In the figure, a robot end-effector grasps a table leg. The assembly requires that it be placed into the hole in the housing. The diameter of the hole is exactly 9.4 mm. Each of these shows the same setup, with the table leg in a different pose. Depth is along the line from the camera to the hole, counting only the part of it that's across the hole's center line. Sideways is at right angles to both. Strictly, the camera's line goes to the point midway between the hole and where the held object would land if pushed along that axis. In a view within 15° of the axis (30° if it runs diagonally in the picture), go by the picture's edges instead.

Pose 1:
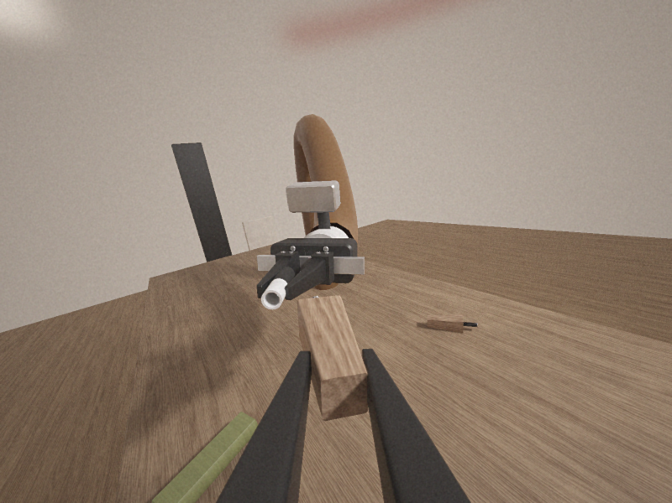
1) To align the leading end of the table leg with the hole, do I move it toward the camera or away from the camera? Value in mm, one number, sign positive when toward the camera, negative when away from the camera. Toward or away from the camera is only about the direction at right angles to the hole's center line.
-10
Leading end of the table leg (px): [315, 301]
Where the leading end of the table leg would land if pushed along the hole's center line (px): [315, 299]

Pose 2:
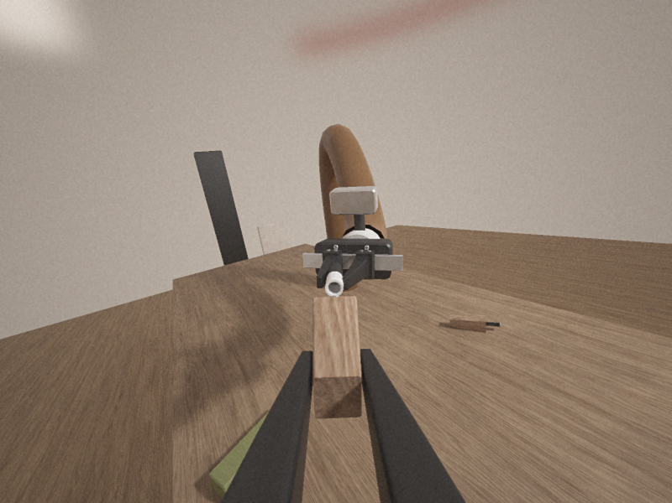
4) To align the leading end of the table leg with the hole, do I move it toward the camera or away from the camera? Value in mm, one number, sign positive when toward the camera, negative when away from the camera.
-1
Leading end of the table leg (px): [334, 301]
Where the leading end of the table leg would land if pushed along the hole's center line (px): [335, 286]

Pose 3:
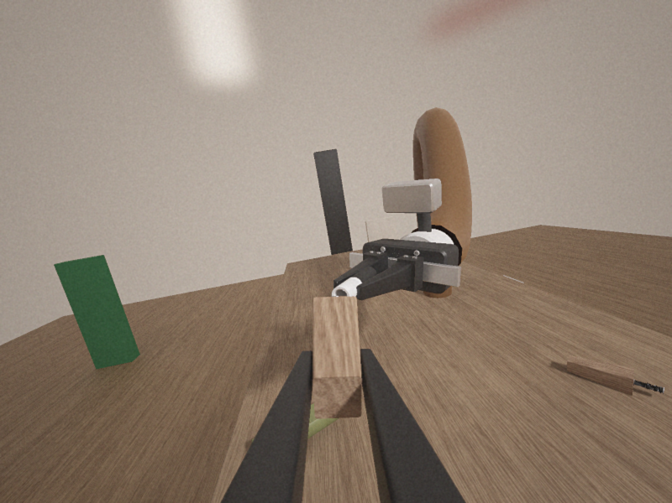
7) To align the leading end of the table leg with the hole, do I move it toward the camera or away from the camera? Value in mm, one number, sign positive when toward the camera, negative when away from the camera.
0
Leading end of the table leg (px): [334, 301]
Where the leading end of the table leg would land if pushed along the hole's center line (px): [340, 296]

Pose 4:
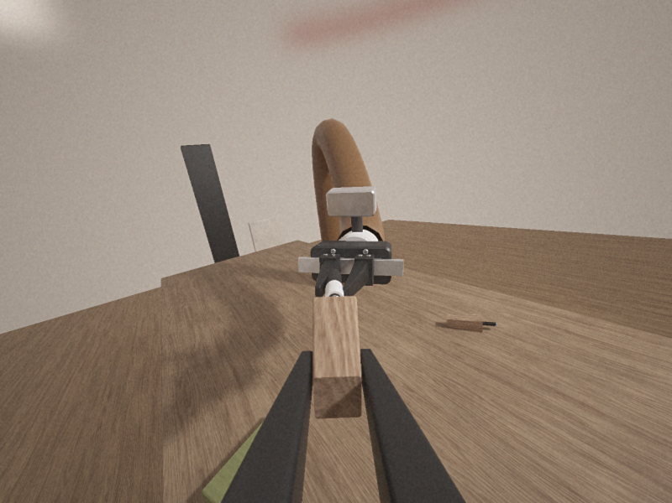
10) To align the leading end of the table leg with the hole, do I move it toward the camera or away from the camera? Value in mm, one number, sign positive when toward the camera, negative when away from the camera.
-5
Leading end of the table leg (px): [334, 301]
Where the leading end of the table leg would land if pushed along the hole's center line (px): [334, 292]

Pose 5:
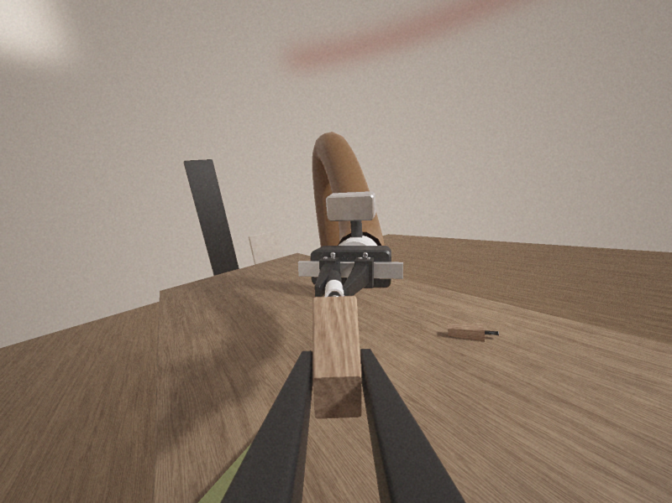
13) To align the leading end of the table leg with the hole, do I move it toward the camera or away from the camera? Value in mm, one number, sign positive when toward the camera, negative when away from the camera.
-3
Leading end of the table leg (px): [334, 301]
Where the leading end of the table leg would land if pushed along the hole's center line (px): [334, 294]

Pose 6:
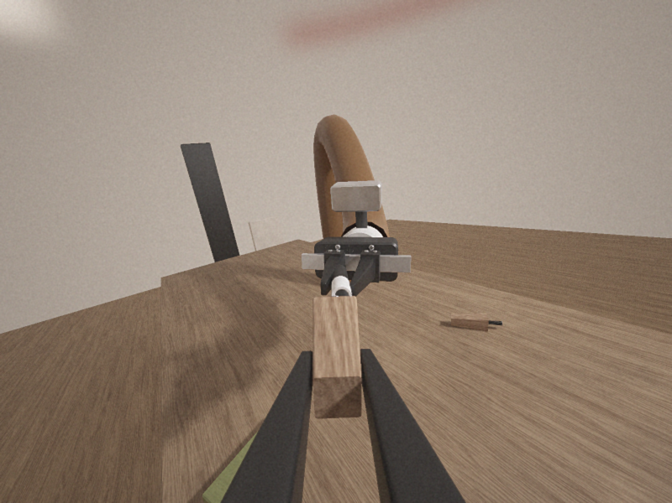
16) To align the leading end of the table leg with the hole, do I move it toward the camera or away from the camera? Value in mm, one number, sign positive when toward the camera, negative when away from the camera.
0
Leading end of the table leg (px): [334, 301]
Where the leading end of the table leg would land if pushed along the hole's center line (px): [334, 296]

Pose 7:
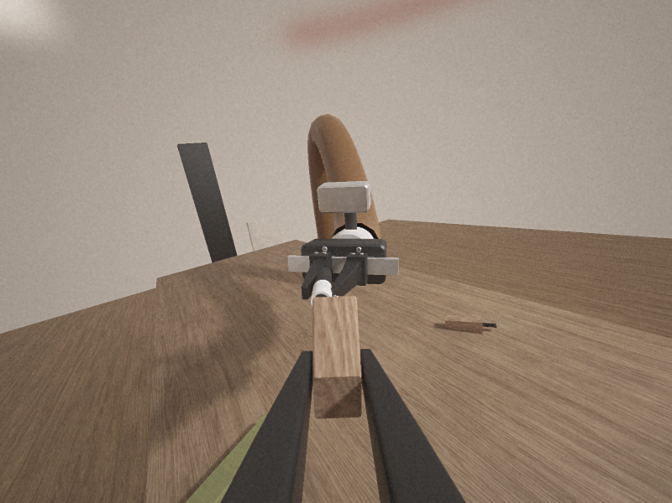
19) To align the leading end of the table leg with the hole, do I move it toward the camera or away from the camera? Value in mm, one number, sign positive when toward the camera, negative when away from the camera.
-1
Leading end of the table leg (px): [334, 301]
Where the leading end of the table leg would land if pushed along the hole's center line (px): [334, 300]
